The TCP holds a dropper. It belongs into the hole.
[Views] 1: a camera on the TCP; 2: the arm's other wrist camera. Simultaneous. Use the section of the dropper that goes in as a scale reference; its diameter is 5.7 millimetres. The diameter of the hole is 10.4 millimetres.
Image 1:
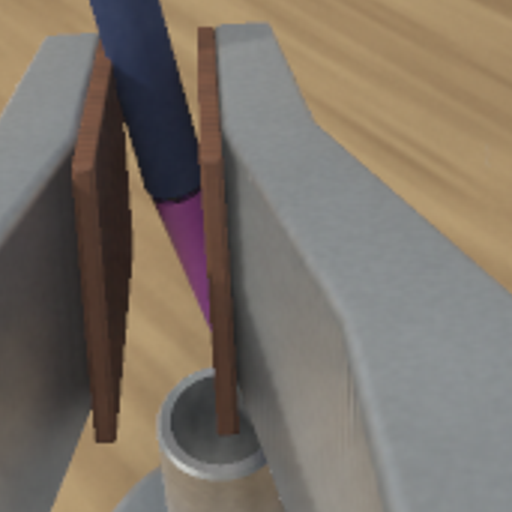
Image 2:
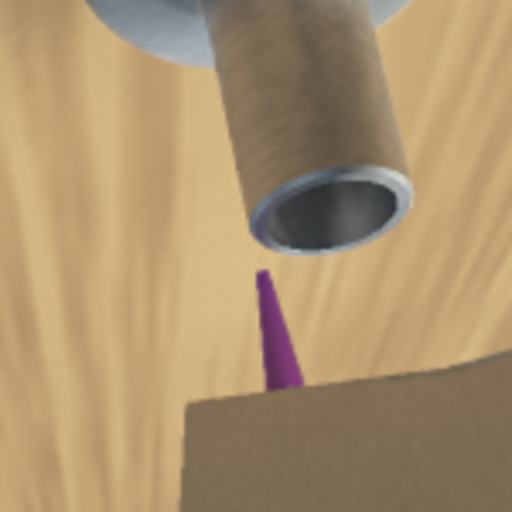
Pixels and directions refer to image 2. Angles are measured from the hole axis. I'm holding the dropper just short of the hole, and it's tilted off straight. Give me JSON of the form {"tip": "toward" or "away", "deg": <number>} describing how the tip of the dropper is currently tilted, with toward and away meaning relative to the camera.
{"tip": "toward", "deg": 12}
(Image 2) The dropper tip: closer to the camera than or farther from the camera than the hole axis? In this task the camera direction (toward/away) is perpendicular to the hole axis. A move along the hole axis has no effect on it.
farther
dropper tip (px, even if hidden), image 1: x=222, y=346
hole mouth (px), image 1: x=222, y=417
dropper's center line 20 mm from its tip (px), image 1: x=177, y=188
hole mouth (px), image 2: x=332, y=216
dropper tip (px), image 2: x=262, y=272
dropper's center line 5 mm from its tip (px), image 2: x=274, y=332
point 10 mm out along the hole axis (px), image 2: x=359, y=333
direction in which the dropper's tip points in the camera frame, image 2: [-0.20, -0.98, 0.05]
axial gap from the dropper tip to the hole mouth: 1.0 mm
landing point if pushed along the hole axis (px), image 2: x=260, y=260
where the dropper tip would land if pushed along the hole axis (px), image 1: x=223, y=352
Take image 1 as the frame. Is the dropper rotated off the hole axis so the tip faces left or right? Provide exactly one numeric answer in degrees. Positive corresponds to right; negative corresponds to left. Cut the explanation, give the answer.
+8
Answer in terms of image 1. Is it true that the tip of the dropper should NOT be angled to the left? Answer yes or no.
no
